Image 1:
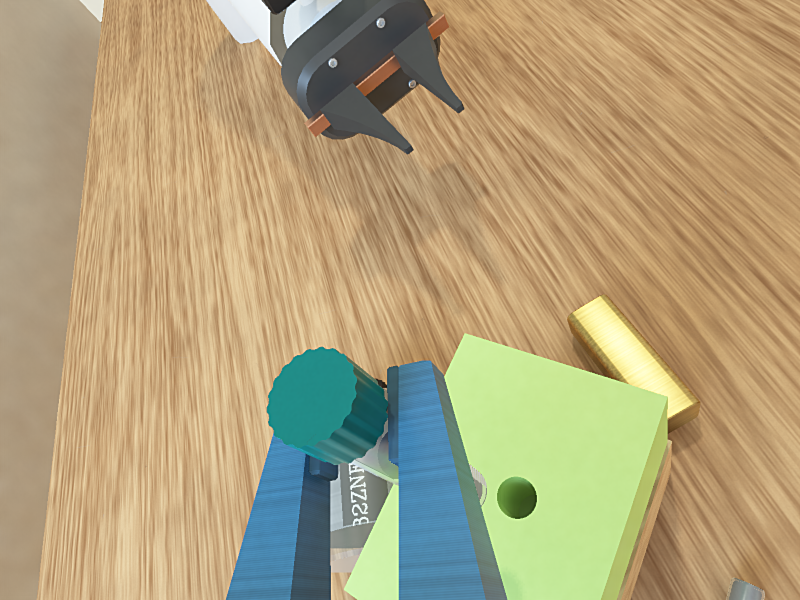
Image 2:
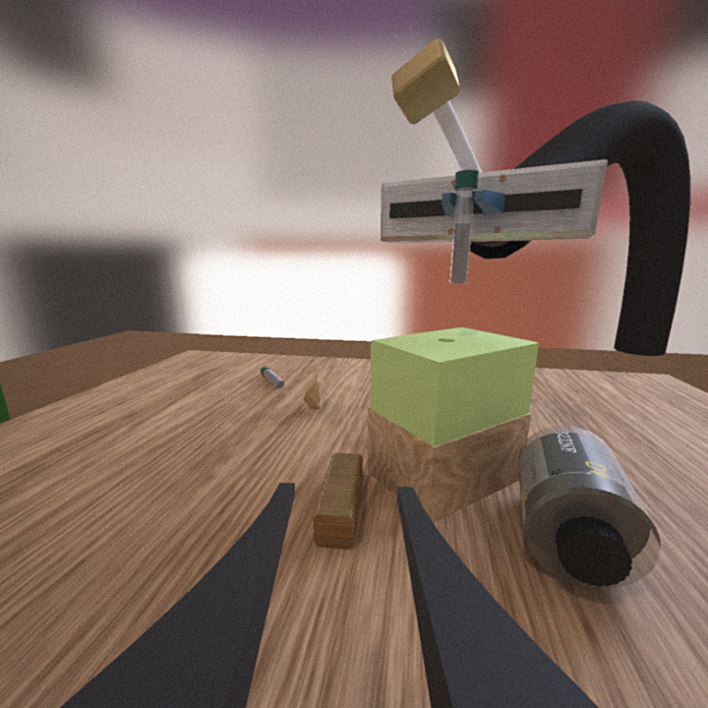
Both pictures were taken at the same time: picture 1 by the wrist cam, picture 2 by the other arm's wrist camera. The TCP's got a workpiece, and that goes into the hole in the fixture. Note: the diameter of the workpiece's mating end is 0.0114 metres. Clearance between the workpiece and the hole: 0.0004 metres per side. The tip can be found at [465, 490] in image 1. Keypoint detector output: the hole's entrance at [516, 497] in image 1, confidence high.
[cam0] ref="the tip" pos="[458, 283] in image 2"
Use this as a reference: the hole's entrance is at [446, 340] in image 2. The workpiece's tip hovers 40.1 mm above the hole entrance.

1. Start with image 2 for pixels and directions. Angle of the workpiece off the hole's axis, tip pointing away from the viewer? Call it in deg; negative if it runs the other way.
0
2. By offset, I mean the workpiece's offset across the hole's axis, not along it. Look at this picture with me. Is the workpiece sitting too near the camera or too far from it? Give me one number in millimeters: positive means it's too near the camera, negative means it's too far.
-3.7 mm
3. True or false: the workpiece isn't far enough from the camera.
False
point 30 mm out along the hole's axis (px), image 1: [490, 476]
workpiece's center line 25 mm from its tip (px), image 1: [428, 467]
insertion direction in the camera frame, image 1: [0.40, 0.47, 0.79]
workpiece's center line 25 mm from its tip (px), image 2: [461, 245]
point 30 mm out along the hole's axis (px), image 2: [449, 298]
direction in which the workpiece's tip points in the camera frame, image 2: [0.00, 0.96, 0.27]
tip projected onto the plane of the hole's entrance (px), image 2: [453, 339]
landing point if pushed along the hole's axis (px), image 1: [505, 515]
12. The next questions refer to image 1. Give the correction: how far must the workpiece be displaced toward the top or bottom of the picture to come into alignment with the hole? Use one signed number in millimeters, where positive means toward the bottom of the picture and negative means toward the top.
-4.9 mm
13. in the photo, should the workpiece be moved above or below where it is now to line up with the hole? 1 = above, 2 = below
1
